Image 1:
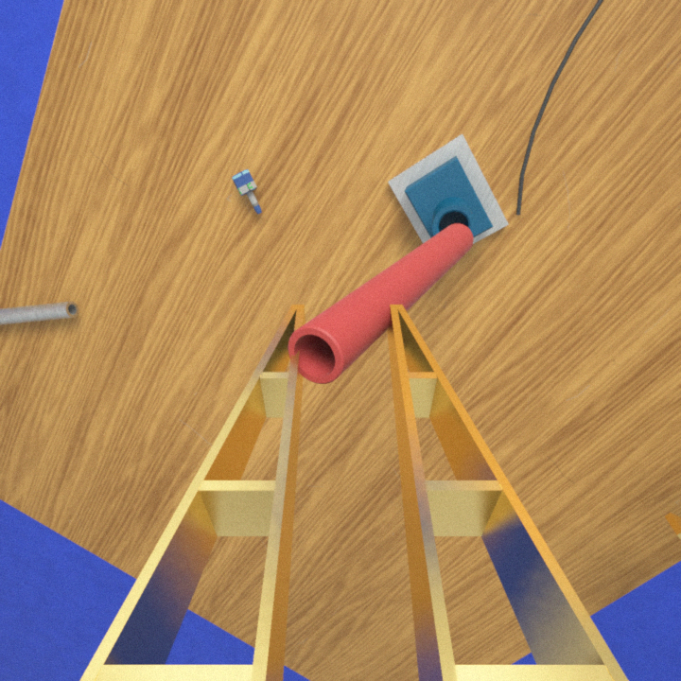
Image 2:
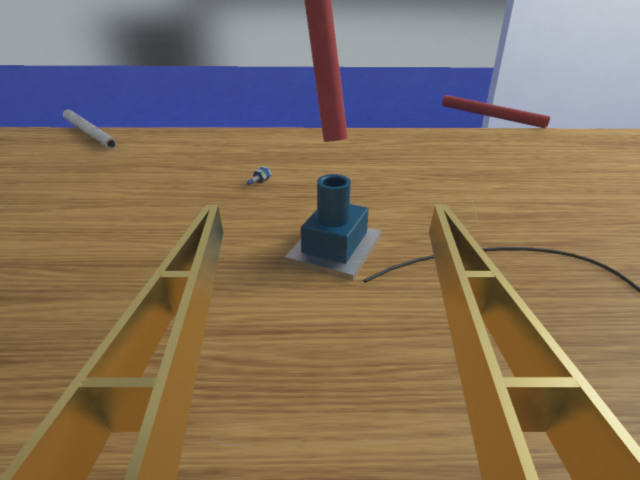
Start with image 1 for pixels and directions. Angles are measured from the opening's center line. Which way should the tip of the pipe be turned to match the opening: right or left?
Left
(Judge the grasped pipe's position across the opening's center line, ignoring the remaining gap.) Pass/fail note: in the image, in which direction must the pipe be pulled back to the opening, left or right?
Left
